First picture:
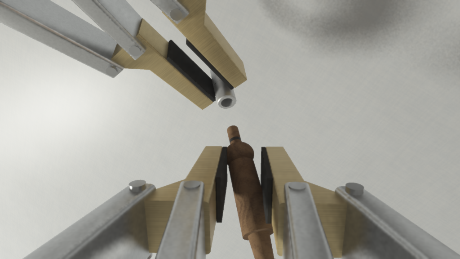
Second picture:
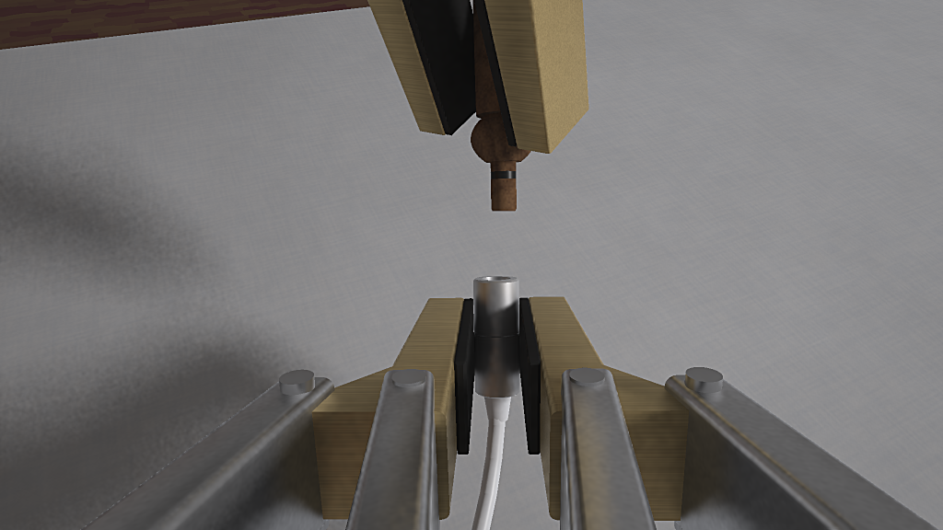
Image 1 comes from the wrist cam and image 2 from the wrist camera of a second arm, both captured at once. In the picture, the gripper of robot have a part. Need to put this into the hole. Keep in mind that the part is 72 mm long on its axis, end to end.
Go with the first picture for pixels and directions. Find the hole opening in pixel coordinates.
[227, 102]
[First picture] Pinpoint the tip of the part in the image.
[232, 128]
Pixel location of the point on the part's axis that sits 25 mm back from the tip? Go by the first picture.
[243, 175]
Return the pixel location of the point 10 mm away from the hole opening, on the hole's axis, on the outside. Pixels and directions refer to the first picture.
[230, 118]
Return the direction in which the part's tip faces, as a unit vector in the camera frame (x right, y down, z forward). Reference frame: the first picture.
[-0.19, -0.78, 0.60]
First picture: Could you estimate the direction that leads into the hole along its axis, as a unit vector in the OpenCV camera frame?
[-0.19, -0.78, 0.60]
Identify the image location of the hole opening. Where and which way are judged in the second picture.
[495, 278]
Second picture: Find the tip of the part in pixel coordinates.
[503, 211]
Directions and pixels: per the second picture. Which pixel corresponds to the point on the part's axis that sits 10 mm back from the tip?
[503, 163]
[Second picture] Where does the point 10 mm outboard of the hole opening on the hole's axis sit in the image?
[495, 230]
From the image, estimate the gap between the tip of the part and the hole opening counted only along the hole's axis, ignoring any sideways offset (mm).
14.0
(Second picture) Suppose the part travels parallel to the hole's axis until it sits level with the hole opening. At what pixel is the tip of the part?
[504, 276]
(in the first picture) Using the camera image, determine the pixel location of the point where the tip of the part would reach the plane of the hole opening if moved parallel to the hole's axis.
[226, 106]
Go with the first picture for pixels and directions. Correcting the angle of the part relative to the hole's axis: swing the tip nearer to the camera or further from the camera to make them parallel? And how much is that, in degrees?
0.0°
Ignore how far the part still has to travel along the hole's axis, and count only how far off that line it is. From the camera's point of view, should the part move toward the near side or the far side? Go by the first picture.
Toward the near side.
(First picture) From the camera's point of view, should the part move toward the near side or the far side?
Toward the near side.
